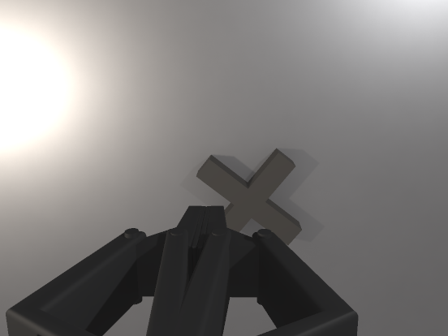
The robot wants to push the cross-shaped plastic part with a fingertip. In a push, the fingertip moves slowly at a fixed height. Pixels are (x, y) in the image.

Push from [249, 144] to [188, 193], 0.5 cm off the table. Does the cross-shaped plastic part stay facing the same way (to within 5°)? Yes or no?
No

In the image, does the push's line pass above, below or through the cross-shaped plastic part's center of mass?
Above it

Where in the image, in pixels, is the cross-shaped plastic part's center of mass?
[249, 199]

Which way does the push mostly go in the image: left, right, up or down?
left
